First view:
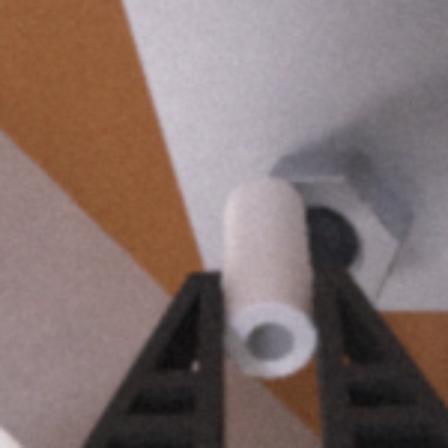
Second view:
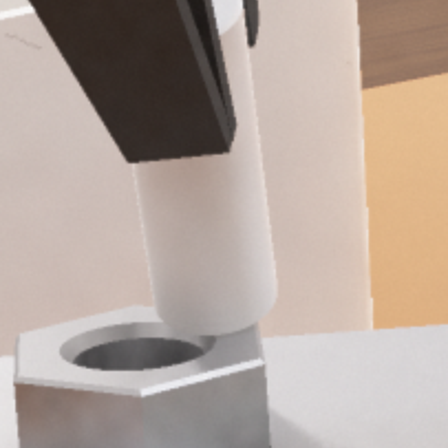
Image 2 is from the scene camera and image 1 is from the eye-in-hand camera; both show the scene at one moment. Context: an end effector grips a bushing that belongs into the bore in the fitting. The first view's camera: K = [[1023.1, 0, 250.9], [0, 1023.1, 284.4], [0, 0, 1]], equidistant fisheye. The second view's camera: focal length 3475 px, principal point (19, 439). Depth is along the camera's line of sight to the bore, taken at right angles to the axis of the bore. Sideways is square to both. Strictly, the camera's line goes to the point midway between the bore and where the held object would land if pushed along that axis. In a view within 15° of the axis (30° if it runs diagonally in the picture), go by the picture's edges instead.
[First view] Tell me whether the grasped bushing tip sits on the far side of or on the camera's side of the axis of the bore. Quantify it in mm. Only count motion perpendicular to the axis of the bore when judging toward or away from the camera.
1 mm to the camera's side

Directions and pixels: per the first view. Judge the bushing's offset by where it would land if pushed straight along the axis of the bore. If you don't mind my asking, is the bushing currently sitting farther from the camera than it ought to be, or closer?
closer

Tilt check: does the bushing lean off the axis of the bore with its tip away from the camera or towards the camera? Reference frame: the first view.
Away

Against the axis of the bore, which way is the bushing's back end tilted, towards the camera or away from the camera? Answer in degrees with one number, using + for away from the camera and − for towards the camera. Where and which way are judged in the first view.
-12

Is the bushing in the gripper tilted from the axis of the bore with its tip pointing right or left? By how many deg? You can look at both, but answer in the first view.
18 degrees left

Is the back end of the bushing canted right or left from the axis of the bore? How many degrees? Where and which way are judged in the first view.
18 degrees right

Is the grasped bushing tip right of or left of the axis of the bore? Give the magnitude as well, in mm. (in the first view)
8 mm left
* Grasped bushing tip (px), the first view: (265, 211)
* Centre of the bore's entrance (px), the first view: (319, 245)
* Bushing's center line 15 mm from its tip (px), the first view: (267, 274)
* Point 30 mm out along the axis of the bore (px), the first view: (234, 385)
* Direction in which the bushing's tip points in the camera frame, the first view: [-0.01, -0.56, 0.83]
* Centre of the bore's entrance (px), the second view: (137, 345)
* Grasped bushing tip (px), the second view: (215, 295)
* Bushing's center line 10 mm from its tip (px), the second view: (201, 198)
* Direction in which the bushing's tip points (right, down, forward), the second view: [0.14, 0.75, 0.65]
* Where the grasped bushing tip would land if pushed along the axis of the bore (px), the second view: (216, 319)
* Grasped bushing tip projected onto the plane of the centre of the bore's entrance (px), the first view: (270, 203)

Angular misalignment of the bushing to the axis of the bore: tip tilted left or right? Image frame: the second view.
Right

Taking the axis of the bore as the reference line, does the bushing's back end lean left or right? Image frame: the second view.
Left

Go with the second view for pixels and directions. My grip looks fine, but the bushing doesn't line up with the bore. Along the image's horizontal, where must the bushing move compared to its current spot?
To the left of it.
